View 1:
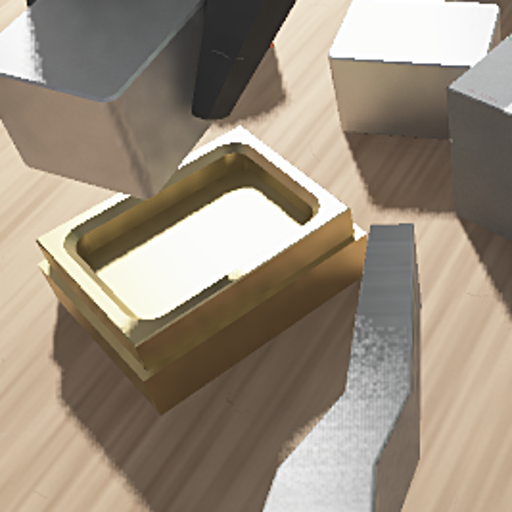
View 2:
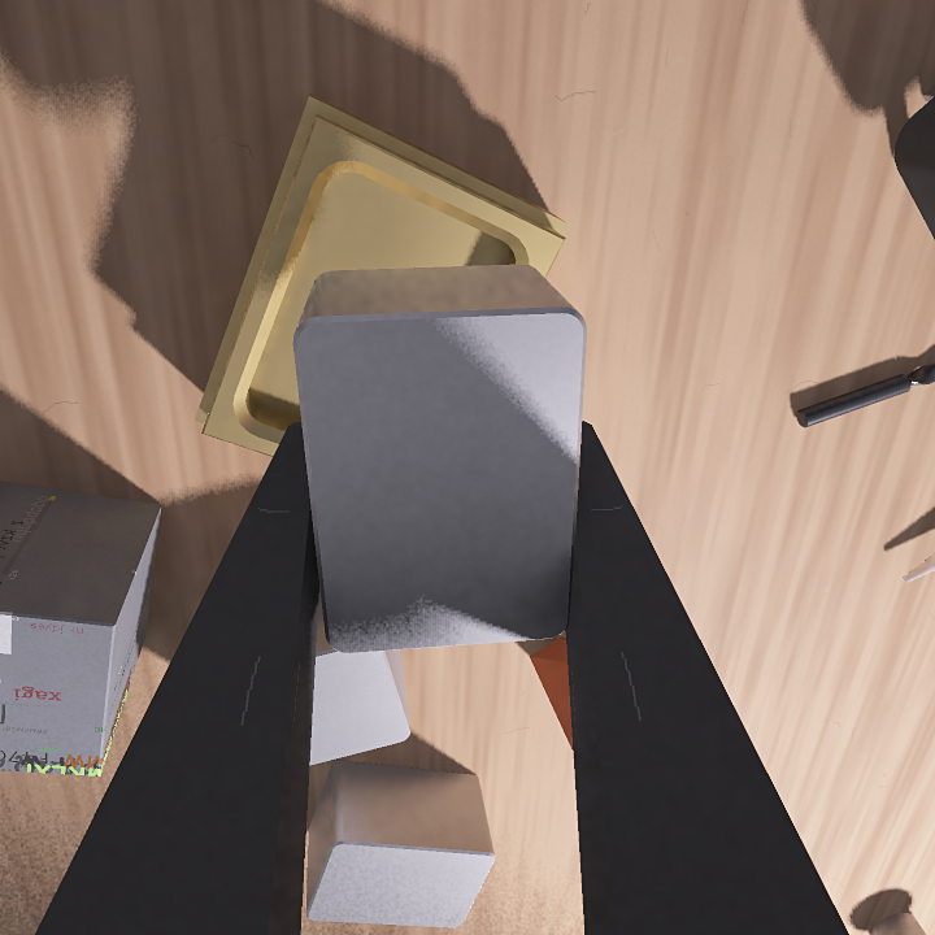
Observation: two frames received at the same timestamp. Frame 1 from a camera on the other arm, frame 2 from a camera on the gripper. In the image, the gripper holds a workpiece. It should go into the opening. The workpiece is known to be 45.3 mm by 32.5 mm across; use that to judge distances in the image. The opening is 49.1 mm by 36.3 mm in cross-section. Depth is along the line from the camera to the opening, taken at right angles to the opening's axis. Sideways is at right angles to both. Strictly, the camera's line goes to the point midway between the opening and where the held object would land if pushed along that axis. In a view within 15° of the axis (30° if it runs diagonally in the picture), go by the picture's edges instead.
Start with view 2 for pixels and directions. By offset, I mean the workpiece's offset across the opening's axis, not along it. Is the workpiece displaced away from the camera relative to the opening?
Yes

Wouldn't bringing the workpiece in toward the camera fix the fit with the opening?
Yes

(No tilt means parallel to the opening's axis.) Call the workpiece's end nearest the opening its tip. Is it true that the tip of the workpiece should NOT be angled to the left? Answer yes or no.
no

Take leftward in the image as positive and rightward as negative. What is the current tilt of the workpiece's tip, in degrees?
-2.5°

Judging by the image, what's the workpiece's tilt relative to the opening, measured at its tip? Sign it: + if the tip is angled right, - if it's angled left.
2.5°

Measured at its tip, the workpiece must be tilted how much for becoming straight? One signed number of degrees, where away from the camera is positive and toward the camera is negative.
-3.2°

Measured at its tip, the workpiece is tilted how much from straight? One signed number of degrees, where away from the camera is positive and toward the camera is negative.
+3.2°

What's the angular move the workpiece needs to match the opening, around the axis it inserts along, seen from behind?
26.1 degrees clockwise

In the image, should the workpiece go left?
Yes

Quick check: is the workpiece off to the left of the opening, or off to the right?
It's off to the right.
